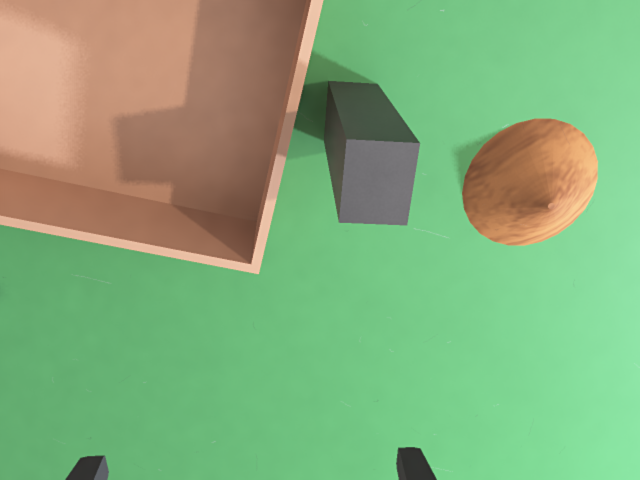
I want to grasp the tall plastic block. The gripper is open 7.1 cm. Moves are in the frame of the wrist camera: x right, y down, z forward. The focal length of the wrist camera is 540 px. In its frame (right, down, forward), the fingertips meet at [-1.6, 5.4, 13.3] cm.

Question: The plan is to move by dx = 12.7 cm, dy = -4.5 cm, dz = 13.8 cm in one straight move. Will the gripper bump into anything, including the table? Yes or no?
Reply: No

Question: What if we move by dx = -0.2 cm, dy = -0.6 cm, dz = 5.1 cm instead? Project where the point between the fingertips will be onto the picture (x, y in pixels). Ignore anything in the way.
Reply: [265, 381]

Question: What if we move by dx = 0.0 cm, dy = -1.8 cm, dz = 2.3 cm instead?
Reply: [263, 365]

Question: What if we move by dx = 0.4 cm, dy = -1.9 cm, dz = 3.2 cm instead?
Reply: [279, 354]

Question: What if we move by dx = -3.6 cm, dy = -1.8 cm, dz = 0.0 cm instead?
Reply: [107, 387]

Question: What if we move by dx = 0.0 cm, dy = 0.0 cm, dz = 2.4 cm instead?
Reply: [264, 426]
